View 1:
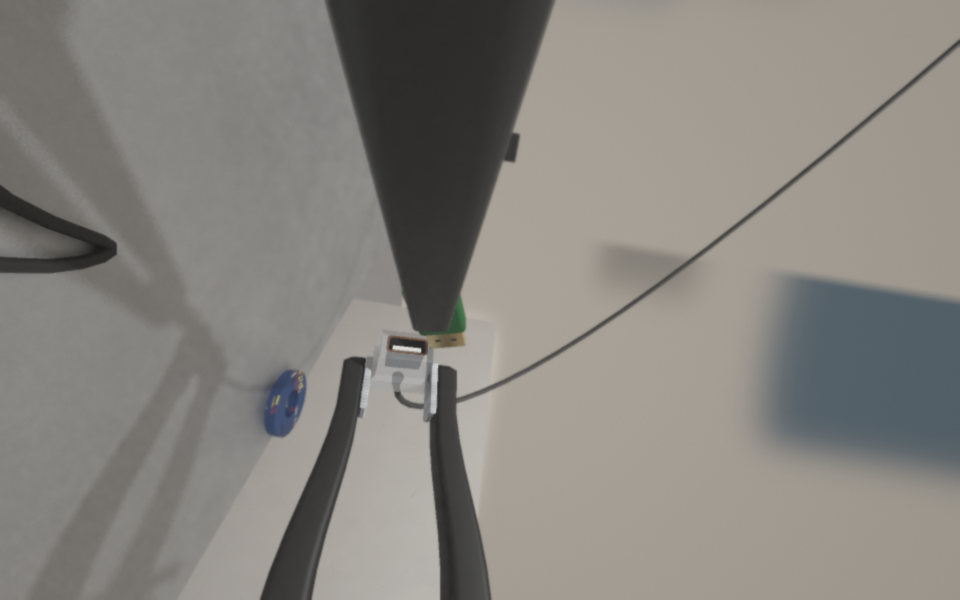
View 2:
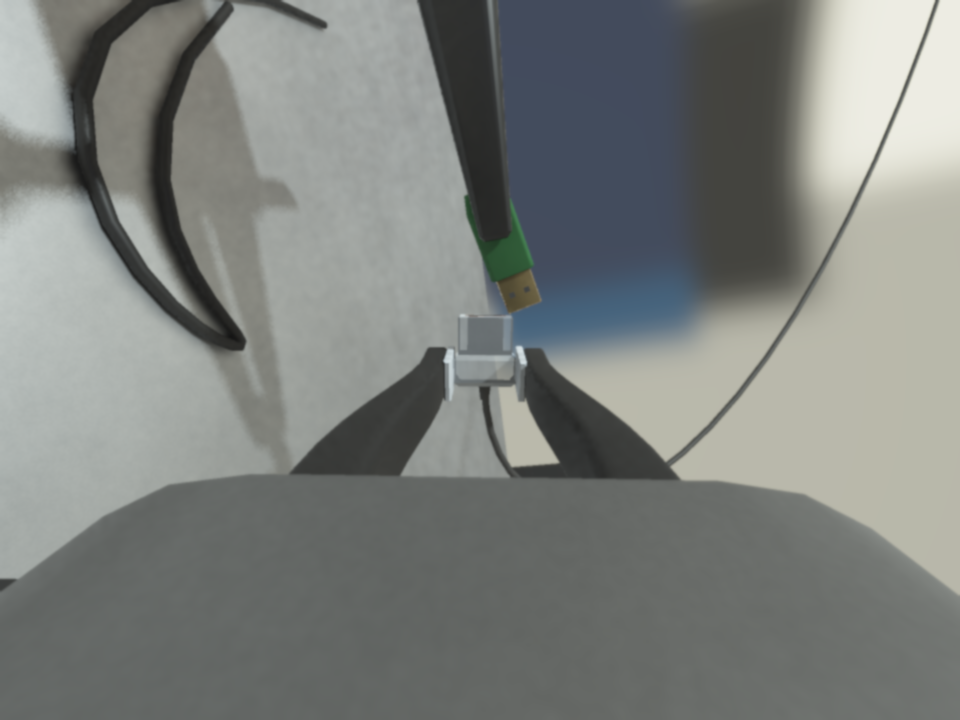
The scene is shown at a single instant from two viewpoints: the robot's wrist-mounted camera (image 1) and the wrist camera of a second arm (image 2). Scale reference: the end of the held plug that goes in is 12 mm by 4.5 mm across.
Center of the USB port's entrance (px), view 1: (407,345)
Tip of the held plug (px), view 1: (448,341)
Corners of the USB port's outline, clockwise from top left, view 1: (390,337), (425,341), (425,353), (388,349)
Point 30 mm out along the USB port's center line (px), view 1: (424,292)
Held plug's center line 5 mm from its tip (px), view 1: (446,335)
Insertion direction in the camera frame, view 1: [-0.27, 0.60, 0.75]
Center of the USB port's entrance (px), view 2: (485,315)
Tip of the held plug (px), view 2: (524,307)
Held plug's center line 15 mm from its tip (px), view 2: (509,266)
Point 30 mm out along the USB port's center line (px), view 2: (486,225)
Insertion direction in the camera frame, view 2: [-0.01, 0.98, 0.18]
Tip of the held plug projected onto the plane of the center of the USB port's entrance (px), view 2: (524,315)
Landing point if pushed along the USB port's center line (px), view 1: (446,346)

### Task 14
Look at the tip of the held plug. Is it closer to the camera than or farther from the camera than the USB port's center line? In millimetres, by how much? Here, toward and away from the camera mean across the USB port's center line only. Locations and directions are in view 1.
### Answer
5 mm farther

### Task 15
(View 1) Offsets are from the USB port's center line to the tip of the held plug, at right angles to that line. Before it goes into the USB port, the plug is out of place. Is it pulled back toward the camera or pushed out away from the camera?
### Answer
Pushed out

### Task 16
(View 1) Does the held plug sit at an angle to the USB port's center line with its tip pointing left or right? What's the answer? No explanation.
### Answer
Right

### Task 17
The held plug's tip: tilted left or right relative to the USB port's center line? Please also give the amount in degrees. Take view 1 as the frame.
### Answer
20 degrees right

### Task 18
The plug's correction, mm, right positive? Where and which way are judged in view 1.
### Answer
-13 mm

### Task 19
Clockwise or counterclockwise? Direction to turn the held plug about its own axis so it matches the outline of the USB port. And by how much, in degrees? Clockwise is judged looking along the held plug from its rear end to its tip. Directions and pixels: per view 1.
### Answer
0 degrees

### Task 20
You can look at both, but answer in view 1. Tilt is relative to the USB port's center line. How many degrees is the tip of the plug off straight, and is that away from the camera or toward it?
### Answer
11°, away from the camera

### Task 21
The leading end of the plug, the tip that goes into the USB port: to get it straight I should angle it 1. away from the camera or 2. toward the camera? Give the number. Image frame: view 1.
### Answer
2

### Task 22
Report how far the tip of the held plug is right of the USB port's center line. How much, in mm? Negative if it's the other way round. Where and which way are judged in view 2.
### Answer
13

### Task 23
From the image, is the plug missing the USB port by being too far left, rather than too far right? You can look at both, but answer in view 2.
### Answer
No
